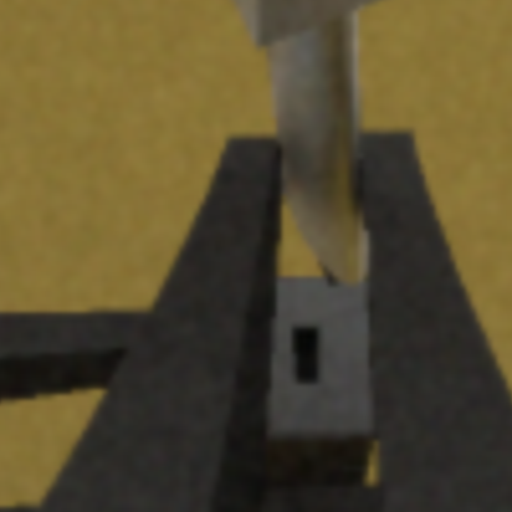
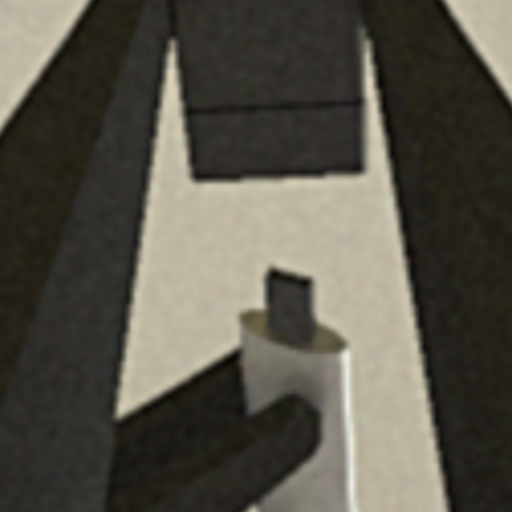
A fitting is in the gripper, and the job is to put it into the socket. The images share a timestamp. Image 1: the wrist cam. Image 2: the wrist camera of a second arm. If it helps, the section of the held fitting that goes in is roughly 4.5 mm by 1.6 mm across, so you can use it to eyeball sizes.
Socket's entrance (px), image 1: (306, 354)
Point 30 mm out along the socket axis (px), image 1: (317, 190)

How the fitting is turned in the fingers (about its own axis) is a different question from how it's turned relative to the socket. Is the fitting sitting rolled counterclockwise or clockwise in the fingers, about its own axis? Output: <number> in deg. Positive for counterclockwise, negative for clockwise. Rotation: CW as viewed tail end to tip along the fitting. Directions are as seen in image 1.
23
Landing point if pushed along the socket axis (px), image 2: (276, 123)

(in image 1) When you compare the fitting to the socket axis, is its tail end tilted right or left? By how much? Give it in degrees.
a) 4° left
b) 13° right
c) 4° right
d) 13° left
a

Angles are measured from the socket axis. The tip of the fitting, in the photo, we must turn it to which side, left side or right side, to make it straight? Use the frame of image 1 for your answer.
left
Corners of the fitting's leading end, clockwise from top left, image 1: (305, 238), (324, 230), (349, 280), (330, 288)
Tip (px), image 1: (327, 259)
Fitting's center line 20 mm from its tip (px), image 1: (315, 125)
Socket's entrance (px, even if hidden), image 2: (277, 132)

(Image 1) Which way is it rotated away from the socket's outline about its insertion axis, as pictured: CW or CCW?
CCW
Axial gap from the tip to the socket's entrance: 19 mm
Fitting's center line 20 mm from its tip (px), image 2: (298, 427)

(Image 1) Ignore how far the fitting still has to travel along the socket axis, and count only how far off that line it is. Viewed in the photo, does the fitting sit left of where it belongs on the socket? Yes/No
No

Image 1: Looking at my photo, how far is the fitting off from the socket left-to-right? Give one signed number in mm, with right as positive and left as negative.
+1 mm
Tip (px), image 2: (288, 277)
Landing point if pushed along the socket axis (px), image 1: (319, 355)
